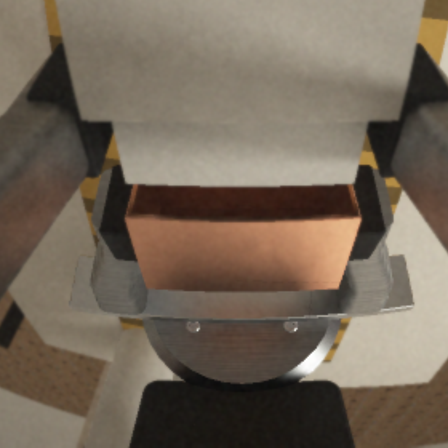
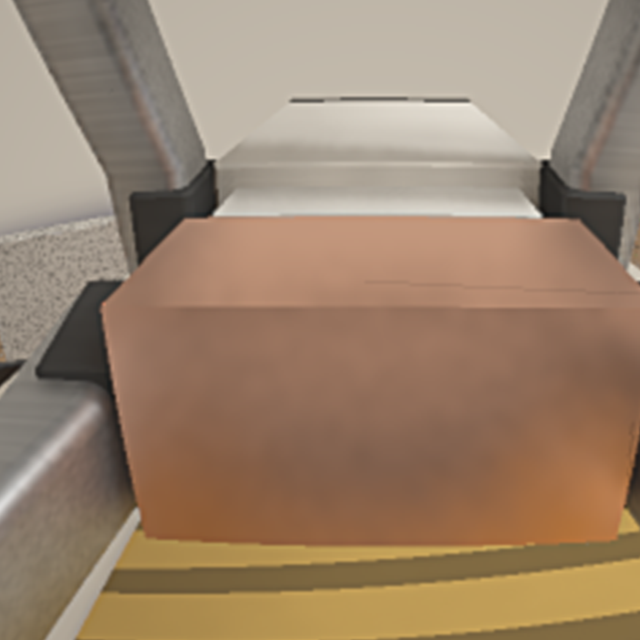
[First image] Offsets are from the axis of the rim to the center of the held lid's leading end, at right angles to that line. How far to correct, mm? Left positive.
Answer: 1 mm
